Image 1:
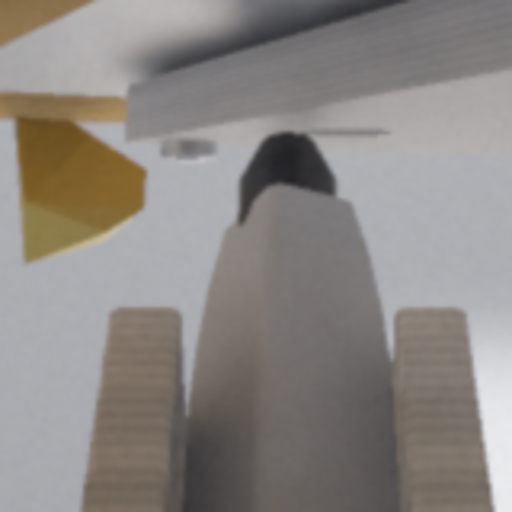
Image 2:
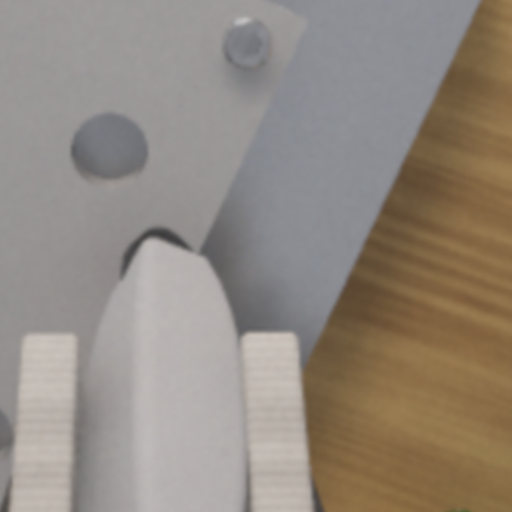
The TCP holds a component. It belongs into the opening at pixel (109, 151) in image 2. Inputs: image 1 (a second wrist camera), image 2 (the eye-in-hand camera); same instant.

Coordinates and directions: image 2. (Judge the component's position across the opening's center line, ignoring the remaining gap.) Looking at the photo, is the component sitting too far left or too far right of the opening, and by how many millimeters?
Too far right, 6 mm

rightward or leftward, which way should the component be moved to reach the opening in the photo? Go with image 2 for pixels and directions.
leftward

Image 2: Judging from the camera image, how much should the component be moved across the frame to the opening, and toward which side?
6 mm toward the left

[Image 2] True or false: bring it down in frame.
False

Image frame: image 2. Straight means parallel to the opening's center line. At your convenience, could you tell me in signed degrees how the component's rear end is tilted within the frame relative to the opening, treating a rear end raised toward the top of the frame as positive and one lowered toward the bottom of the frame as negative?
-25°
